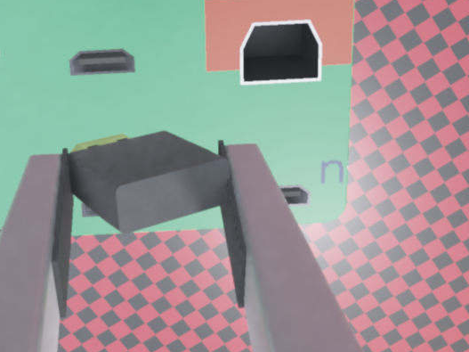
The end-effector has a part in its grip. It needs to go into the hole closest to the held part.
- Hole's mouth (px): (101, 61)
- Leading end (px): (100, 149)
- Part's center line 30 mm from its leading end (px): (174, 194)
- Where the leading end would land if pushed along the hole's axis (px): (105, 85)

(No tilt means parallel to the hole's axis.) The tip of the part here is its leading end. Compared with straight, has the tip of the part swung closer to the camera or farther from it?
farther

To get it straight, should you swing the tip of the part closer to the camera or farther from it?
closer

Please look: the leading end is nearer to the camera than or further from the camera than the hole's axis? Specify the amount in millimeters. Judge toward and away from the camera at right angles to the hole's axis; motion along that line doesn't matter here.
Further, 6.0 mm

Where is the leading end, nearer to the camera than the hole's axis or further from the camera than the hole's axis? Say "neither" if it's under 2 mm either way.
Further

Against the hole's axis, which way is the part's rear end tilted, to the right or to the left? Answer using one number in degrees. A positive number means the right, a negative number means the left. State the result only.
+23.9

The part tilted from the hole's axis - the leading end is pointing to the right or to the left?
Left
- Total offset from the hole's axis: 6.1 mm
